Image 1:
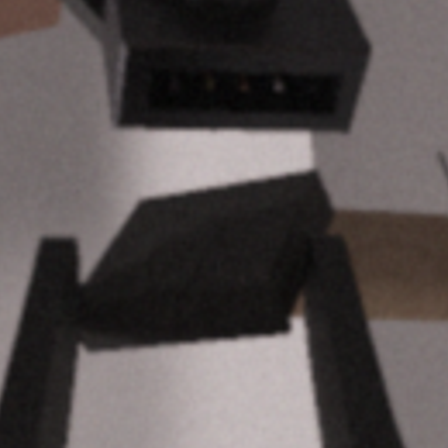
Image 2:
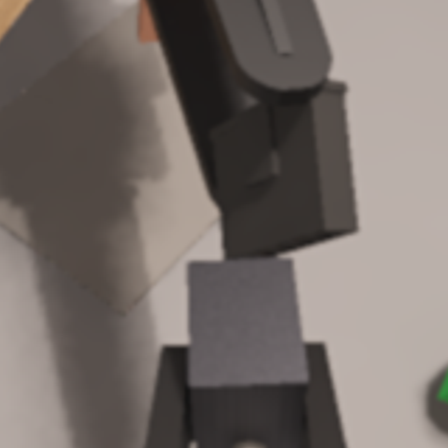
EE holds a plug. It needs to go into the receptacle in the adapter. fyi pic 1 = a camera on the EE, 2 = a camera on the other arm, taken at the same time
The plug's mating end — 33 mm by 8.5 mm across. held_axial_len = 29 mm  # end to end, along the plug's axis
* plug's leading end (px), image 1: (234, 204)
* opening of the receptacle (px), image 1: (246, 92)
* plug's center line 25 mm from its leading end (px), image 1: (180, 301)
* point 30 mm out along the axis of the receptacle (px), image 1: (281, 213)
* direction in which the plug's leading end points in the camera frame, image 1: [0.36, -0.52, 0.77]
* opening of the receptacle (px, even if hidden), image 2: (239, 328)
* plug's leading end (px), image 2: (287, 248)
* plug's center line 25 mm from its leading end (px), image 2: (276, 128)
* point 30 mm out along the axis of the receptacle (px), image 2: (231, 210)
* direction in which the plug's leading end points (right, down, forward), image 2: [0.08, 0.98, -0.17]
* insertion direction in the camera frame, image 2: [0.05, 0.78, -0.63]
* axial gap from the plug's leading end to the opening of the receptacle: 16 mm
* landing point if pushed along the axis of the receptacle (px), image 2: (295, 317)
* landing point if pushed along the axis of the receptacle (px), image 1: (219, 140)

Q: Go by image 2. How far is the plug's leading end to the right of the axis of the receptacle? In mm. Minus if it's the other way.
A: 11

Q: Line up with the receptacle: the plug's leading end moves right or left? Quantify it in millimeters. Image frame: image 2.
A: left, 11 mm

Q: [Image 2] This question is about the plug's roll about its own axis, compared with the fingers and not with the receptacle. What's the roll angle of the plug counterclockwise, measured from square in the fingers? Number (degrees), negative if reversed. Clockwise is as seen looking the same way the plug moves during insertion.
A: 24

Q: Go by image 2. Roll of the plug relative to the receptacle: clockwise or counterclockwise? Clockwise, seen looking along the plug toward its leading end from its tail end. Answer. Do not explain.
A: counterclockwise

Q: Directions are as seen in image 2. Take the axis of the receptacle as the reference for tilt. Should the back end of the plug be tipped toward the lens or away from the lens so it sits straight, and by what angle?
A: Away from the lens, 29°

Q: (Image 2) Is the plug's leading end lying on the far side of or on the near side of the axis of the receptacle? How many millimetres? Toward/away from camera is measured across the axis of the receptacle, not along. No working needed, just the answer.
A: near side, 2 mm

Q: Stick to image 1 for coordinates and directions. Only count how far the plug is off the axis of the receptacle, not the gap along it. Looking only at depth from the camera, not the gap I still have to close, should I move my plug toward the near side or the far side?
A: Toward the near side.
